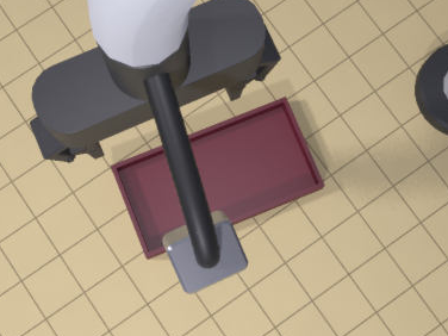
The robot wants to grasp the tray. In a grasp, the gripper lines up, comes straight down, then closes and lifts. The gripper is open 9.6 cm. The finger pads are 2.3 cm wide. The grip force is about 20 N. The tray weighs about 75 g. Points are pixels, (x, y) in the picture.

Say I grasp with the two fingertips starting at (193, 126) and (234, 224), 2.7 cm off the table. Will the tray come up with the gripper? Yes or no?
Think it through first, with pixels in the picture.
Way in: clear.
Between the pads: nothing. They close 0.6 cm short of it.
Answer: No
